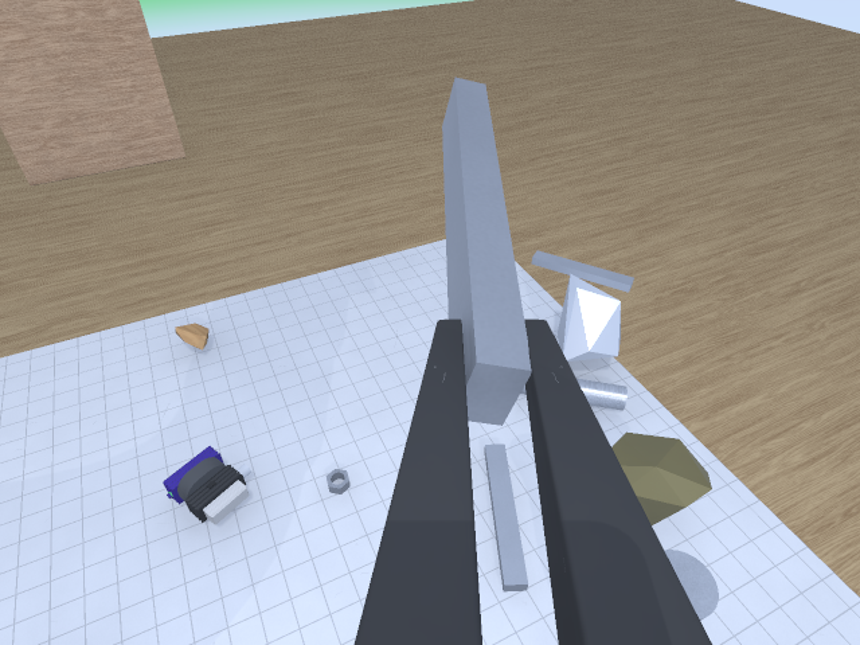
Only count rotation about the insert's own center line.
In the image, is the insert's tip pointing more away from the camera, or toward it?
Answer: away

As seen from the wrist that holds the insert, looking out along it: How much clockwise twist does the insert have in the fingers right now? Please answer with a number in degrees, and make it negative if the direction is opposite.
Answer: 13.0

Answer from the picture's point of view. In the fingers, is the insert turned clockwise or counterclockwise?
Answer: clockwise
